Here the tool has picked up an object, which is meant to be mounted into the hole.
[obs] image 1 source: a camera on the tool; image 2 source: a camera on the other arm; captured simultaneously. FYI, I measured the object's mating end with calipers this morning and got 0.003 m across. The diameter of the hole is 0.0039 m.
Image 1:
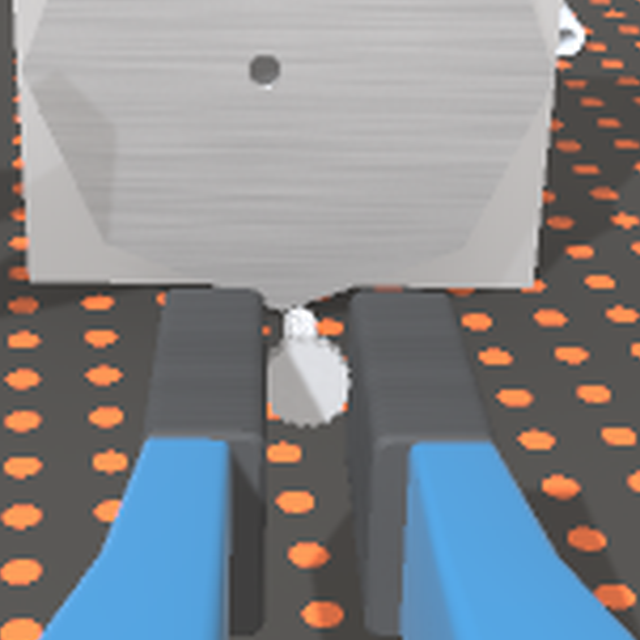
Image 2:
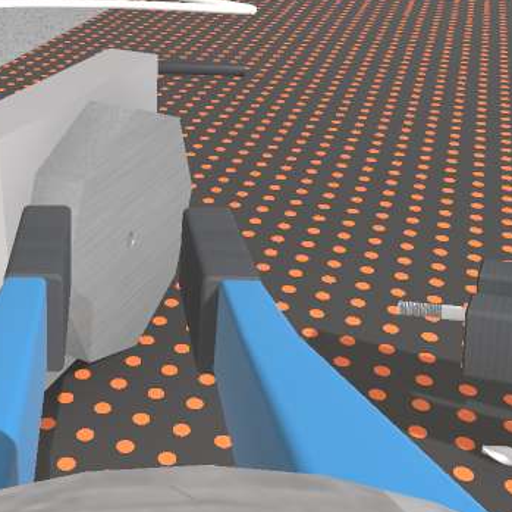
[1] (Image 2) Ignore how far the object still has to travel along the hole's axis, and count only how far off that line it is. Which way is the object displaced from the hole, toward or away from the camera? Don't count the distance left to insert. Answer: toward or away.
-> away

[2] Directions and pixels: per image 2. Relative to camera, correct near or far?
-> Near

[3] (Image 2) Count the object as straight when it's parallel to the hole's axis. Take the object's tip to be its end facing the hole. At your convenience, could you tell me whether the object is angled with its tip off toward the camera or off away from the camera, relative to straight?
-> Away

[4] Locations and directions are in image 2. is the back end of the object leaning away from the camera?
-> no

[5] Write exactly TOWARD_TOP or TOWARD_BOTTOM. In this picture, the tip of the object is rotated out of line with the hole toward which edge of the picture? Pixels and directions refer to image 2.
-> TOWARD_BOTTOM

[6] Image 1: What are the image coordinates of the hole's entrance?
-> (264, 70)

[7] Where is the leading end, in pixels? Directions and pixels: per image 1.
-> (299, 323)

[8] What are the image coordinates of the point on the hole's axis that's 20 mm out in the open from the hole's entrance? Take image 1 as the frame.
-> (265, 130)

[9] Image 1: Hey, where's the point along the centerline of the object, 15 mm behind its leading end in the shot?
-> (305, 377)

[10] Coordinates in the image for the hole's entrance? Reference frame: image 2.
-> (130, 239)

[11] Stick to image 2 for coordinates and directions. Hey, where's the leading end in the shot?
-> (399, 307)

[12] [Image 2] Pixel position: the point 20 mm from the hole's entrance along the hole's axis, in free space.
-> (205, 258)

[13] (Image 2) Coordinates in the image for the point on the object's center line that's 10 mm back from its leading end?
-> (450, 312)

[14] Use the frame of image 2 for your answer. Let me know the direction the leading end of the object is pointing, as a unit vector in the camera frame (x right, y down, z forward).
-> [-0.84, -0.05, 0.54]

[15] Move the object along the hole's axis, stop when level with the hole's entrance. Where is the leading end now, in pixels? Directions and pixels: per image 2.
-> (136, 240)

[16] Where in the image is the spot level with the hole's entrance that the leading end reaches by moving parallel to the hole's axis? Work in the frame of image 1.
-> (288, 83)

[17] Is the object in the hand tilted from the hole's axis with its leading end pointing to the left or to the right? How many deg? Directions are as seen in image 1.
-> left, 1 deg

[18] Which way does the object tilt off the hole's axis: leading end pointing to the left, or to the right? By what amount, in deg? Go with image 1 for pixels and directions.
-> left, 1 deg
